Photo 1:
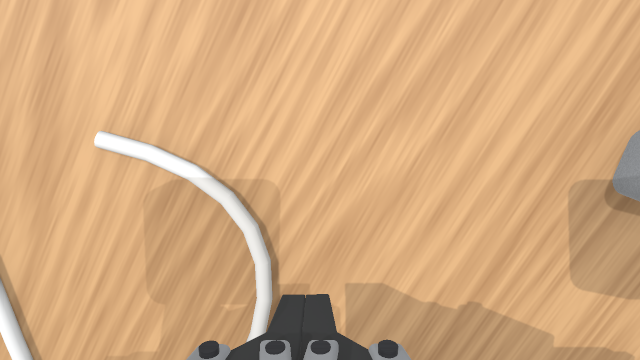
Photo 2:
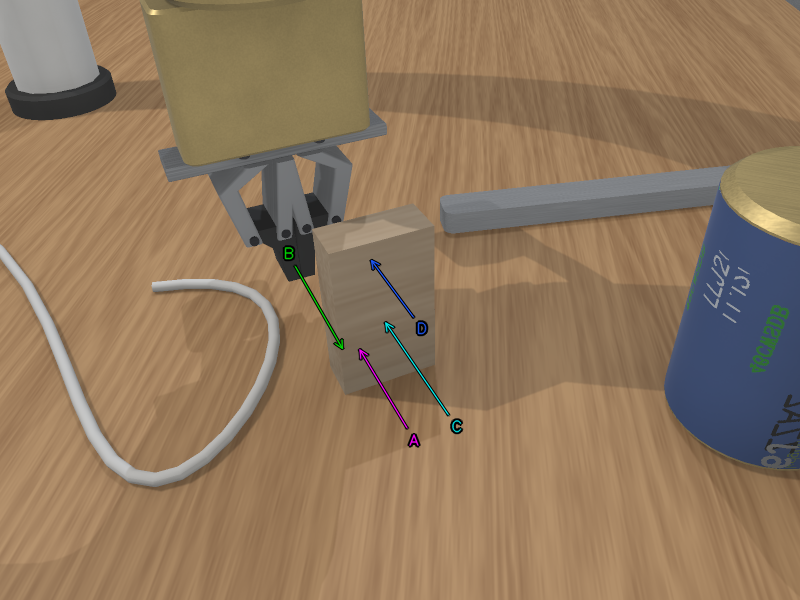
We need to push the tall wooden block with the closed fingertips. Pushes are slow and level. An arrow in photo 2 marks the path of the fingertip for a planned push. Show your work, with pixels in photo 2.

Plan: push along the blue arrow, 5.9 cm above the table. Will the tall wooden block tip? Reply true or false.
Center of mass: [378, 302]
Path: [413, 317] to [371, 260]
The push is 5.9 cm up, and the edge of the base is 1.0 cm past the center of mass.
Tipping takes table friction over about 0.2, and most tables have more.
Answer: true
